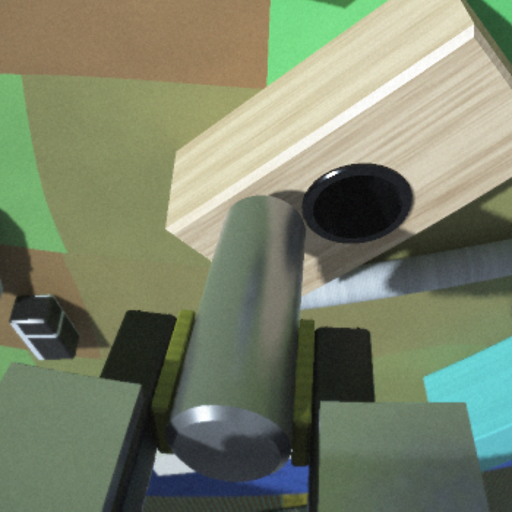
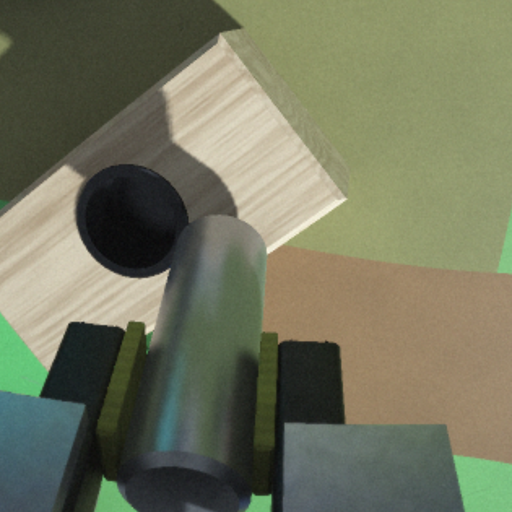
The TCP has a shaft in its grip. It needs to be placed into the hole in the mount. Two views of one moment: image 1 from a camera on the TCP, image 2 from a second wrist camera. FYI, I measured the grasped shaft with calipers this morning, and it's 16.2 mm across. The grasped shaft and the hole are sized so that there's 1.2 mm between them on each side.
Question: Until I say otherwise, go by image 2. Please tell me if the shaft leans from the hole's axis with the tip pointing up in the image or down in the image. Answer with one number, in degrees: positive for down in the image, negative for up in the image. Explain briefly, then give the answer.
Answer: Tip at [222, 249]
50 mm back along its center line: [186, 472]
If it were straight, that would be at [135, 391]
The difference has a component of 85.5 px down in the image
At about 6.77 px/mm, that's 85.5 / 6.77 = 12.6 mm
Its back end leans asin(12.6 / 50) = 15° that way, so its tip points up in the image
=> -15

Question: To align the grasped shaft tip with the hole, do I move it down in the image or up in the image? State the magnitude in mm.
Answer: Up, 2.0 mm

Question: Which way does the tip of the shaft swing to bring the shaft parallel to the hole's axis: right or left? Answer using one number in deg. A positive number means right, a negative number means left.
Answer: +5

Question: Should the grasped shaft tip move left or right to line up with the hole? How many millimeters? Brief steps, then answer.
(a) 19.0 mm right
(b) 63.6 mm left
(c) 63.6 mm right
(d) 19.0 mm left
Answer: Tip at [222, 249], hole at [129, 223]
Gap along the axis ≈ 5.6 mm
Pushed straight in, it lands at [228, 239]
Its miss has a component of 98.1 px right
Scale that way ≈ 5.15 px/mm
Offset = 98.1 / 5.15 = 19.0 mm
=> d
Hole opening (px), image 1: [358, 208]
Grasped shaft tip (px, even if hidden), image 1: [264, 227]
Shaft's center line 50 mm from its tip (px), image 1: [230, 428]
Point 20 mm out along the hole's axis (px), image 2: [91, 258]
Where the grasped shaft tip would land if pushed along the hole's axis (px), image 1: [264, 207]
